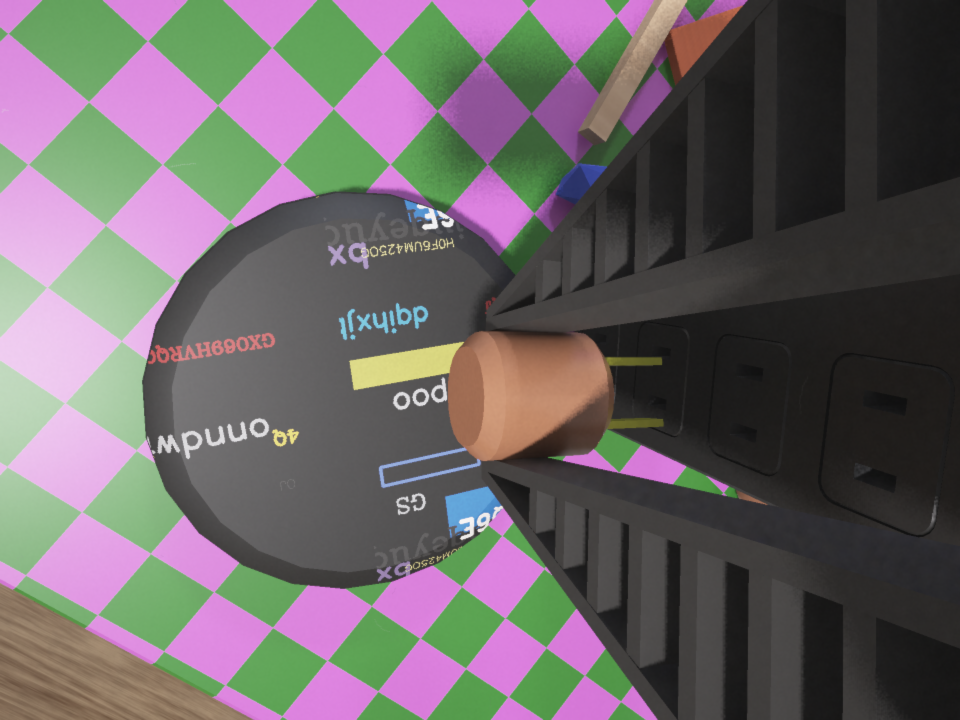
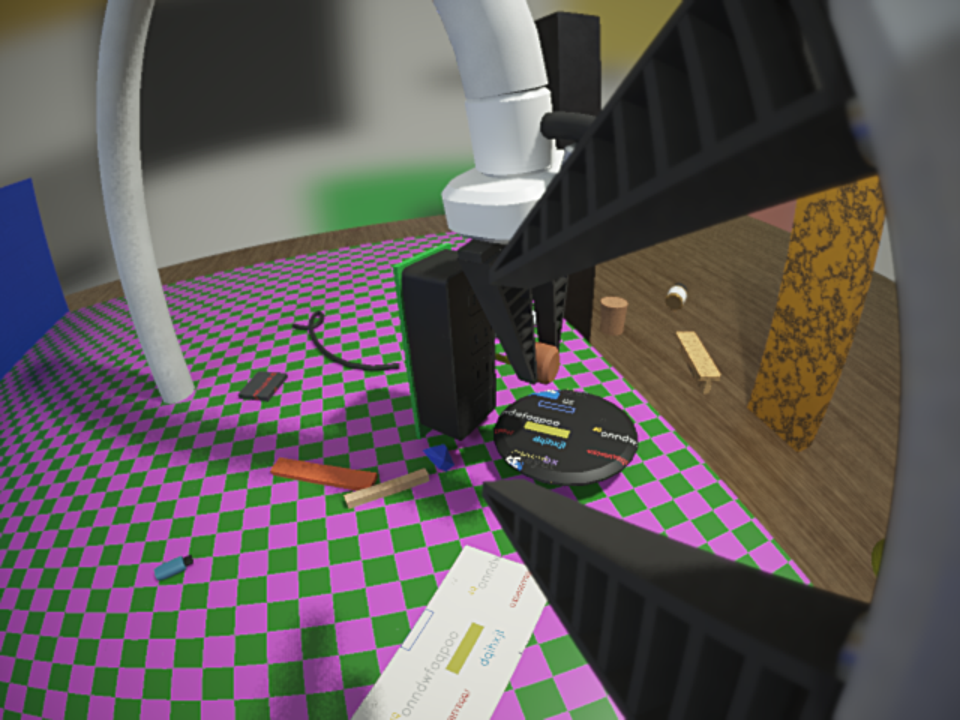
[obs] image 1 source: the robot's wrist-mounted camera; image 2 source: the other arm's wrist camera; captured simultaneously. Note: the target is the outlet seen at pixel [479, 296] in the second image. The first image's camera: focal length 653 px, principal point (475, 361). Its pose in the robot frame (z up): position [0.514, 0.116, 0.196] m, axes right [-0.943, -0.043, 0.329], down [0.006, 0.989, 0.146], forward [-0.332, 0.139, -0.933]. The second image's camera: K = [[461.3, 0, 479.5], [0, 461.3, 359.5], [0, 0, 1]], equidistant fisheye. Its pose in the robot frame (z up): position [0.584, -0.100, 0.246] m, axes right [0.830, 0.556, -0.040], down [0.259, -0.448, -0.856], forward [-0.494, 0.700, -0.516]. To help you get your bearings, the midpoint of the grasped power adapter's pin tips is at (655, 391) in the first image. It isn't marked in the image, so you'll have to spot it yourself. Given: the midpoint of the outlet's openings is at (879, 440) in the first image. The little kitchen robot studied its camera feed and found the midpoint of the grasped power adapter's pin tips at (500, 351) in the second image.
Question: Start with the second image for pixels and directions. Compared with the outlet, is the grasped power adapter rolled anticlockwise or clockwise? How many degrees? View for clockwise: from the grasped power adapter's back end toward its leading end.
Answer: 10° anticlockwise
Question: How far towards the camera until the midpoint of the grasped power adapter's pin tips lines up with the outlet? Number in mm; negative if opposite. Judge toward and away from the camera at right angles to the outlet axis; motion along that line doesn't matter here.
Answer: 19
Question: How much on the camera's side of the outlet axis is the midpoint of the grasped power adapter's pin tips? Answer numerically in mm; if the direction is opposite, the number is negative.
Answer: -19
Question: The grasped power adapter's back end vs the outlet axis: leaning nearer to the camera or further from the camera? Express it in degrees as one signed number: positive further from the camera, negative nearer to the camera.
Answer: 0
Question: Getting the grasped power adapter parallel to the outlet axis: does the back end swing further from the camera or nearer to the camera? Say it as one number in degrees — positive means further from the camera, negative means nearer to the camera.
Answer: 0
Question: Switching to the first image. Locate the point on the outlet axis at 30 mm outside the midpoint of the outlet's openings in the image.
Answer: (730, 449)
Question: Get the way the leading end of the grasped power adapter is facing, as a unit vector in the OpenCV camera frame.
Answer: [0.94, 0.00, 0.33]
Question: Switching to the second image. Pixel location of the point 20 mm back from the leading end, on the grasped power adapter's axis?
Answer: (525, 358)
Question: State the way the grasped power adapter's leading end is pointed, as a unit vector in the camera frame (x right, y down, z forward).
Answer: [-0.83, -0.26, 0.50]
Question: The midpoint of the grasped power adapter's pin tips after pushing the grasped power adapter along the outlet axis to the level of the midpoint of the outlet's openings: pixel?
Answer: (480, 345)
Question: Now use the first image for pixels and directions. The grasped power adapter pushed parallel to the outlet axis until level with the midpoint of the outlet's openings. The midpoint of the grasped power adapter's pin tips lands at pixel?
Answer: (720, 390)
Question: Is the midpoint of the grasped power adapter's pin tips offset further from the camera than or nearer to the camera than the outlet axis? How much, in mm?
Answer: 37 mm further
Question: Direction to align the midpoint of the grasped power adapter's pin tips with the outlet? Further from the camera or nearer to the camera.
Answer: Nearer
